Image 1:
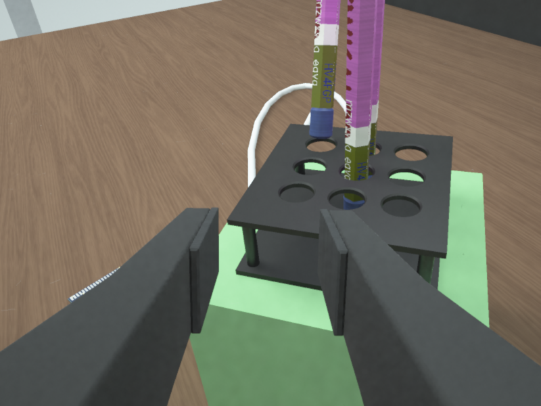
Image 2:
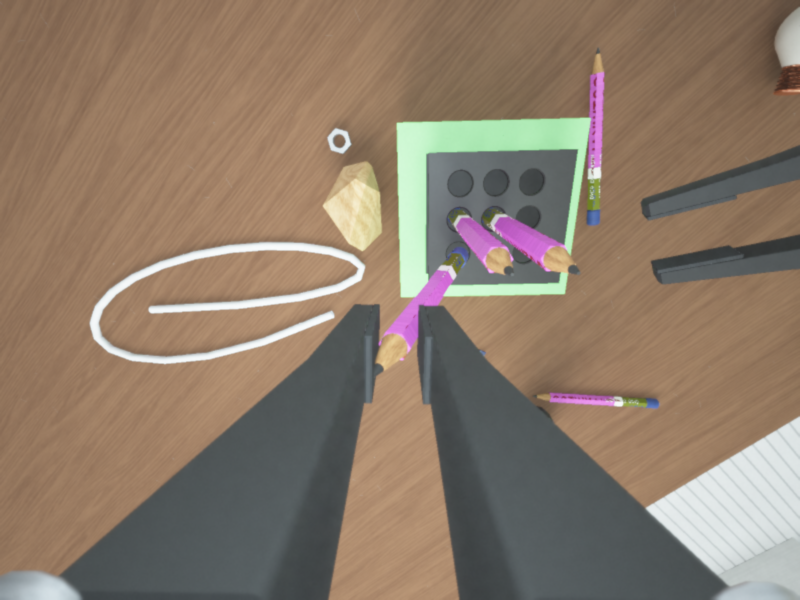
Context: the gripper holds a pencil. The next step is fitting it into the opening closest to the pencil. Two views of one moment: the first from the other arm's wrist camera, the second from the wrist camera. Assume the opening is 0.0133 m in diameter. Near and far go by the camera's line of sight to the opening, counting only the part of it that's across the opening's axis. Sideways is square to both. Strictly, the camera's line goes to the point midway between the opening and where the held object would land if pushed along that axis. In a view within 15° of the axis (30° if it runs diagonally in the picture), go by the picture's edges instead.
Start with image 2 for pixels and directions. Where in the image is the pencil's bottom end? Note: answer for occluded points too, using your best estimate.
x=459, y=255
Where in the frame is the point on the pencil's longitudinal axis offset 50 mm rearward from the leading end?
x=440, y=281
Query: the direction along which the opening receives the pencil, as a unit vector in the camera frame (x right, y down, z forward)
[0.00, -0.36, 0.93]
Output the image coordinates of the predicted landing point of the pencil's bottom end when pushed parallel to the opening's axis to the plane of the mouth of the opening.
x=459, y=253
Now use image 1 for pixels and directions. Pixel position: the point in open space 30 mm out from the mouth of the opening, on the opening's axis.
x=320, y=78
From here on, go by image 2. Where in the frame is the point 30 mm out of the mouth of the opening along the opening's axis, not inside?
x=466, y=267
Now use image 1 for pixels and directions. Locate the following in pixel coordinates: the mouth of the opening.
x=321, y=143
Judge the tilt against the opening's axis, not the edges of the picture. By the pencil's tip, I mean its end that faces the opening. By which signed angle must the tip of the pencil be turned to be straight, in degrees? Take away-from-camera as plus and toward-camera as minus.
+18°
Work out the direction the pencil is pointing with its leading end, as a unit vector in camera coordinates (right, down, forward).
[-0.02, 0.95, 0.31]
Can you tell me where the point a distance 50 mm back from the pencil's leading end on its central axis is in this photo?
x=327, y=15
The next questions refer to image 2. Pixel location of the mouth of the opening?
x=458, y=253
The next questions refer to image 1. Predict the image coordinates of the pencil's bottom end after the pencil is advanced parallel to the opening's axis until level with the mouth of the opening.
x=320, y=144
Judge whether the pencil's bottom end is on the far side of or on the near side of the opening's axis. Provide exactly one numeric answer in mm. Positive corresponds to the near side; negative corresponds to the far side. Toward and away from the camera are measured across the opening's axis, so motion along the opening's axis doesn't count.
0.5
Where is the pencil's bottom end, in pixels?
x=320, y=137
